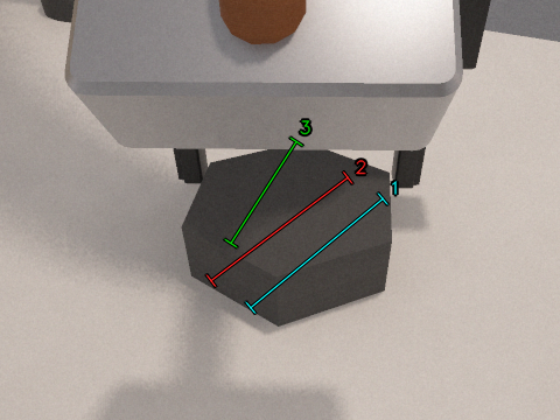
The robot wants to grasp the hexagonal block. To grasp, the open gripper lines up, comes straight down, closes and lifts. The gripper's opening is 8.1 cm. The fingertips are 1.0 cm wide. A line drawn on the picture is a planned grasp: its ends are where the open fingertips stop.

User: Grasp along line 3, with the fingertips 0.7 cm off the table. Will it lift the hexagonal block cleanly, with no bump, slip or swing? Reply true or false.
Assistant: false
